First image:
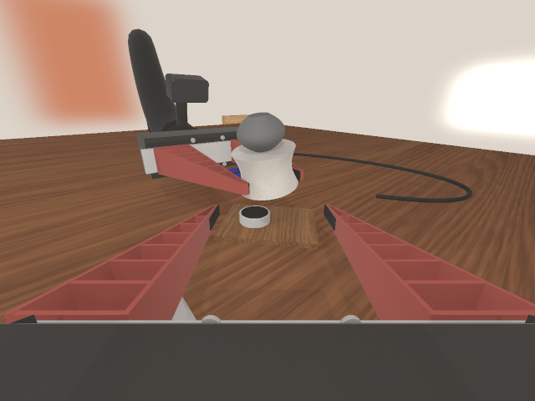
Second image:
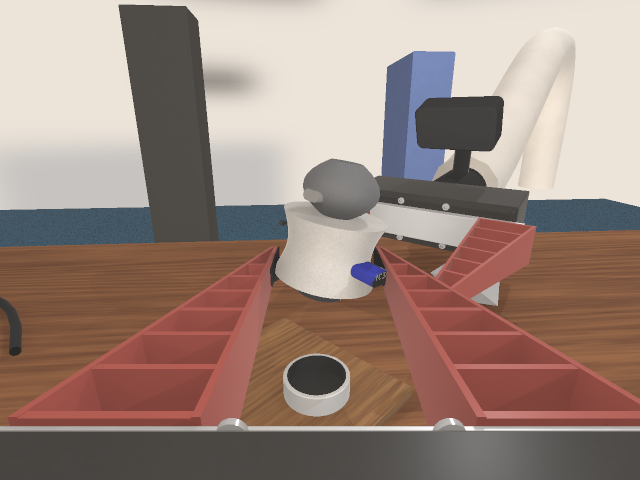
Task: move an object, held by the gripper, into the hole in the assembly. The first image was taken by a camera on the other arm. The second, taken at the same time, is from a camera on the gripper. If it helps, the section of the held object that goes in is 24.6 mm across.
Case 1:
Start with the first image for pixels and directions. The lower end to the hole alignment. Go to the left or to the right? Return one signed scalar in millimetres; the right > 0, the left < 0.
-12.7
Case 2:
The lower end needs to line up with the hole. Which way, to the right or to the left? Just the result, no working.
left
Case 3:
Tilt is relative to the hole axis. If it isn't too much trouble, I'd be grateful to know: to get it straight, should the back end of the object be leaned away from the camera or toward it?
Away
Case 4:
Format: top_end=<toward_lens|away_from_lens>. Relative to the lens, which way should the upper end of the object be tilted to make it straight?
top_end=away_from_lens
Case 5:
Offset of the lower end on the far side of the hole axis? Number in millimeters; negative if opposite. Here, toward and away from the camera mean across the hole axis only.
-21.1
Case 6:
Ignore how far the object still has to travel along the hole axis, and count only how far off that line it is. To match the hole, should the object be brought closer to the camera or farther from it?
Farther
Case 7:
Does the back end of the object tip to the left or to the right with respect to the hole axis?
left
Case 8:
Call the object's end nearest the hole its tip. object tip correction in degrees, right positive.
-8
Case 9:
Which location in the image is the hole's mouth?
(254, 212)
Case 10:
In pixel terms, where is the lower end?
(269, 193)
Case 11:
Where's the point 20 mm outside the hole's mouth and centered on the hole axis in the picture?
(254, 192)
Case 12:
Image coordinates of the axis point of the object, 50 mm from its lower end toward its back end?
(260, 130)
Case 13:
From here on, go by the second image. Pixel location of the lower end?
(320, 290)
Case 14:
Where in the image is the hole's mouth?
(316, 373)
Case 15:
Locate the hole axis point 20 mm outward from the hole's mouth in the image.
(316, 333)
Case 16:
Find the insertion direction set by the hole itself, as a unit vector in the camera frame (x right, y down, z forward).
[0.00, 0.95, 0.31]
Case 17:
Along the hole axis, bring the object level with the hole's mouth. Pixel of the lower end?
(320, 340)
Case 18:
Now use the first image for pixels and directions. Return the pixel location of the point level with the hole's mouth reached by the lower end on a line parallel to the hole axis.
(269, 223)
